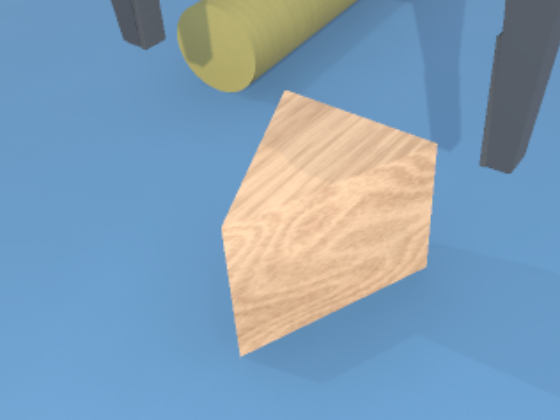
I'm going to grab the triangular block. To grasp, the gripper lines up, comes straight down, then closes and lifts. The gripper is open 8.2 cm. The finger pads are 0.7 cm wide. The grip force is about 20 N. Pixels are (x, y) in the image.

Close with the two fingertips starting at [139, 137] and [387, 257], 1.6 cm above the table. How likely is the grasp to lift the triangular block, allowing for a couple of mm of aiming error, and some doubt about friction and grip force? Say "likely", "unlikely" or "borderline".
likely
